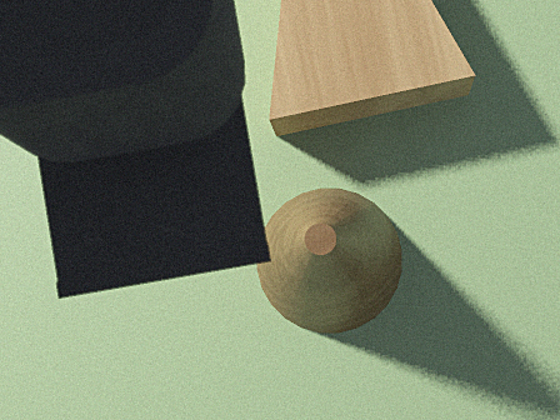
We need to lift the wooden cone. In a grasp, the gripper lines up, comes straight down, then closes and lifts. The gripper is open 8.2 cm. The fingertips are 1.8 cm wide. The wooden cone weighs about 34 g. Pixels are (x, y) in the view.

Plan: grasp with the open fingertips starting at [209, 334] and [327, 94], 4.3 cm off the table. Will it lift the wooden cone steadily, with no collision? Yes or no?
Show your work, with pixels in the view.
Way in: clear.
The fingers overlap it by 0.6 cm from their tips.
They only catch its edge, so the first finger pushes it aside.
Answer: No
